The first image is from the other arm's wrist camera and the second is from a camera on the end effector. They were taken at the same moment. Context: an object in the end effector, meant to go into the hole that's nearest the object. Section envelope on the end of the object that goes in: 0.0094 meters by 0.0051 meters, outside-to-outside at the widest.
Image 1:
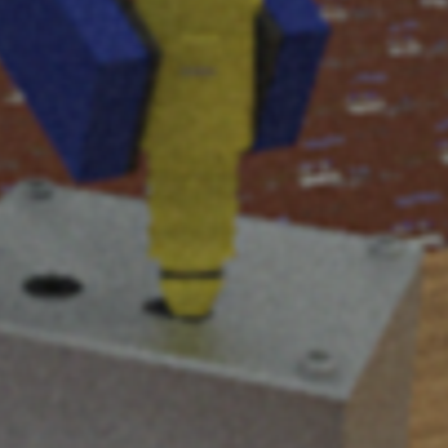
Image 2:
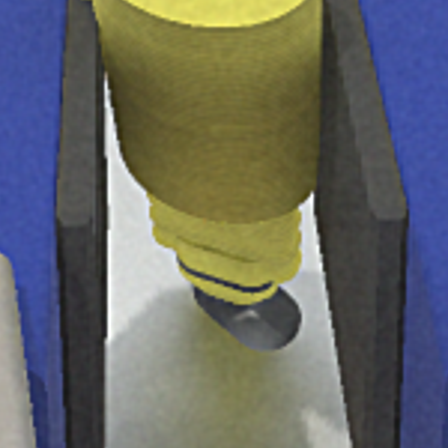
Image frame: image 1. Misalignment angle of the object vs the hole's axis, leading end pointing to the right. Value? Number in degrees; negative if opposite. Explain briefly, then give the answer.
Leading end at (190, 311)
30 mm back along its center line: (193, 112)
If it were straight, that would be at (199, 118)
The difference has a component of 5.9 px to the left
At about 7.06 px/mm, that's 5.9 / 7.06 = 0.8 mm
Its top leans asin(0.8 / 30) = 2° that way, so its leading end points to the right
Answer: 2
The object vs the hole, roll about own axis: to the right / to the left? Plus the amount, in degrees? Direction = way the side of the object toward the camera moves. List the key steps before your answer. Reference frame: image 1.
Across its leading end, its midline runs from (172, 311) to (209, 310)
Matched to the hole, that would run from (173, 308) to (208, 313)
So it's rolled about 23° to the right
Answer: Right, 23 degrees
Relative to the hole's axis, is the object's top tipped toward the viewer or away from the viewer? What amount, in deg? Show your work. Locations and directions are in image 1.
If it were straight, the object would be seen about 65° from end-on
It's seen about 70° from end-on
Its top leans 70 - 65 = 5° away from the viewer, so its leading end points toward the viewer
Answer: Away, 5 degrees
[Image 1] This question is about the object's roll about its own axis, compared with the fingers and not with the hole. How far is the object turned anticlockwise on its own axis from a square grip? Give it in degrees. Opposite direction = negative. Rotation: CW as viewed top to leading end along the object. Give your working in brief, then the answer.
Across its leading end, its midline runs from (172, 311) to (209, 310)
Square in the fingers, that would run from (173, 313) to (207, 308)
So it's rolled about 21° clockwise
Answer: -21
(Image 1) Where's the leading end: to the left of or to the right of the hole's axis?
Right
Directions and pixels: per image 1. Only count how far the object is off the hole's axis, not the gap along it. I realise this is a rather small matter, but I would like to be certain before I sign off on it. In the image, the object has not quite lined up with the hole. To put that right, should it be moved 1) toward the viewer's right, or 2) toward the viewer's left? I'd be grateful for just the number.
2
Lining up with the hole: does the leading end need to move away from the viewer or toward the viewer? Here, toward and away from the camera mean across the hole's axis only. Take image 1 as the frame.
Away
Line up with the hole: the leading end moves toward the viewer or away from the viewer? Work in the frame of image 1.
Away
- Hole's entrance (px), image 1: (177, 309)
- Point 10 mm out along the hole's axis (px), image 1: (179, 247)
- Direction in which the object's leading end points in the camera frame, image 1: [0.00, 0.97, 0.24]
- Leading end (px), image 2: (230, 284)
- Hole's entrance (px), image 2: (246, 302)
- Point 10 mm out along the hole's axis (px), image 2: (244, 244)
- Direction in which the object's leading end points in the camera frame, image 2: [0.09, 0.63, 0.77]
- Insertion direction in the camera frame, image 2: [0.08, 0.70, 0.71]
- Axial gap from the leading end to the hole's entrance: 0.3 mm
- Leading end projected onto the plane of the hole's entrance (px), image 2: (230, 286)
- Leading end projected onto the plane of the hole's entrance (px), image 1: (190, 312)
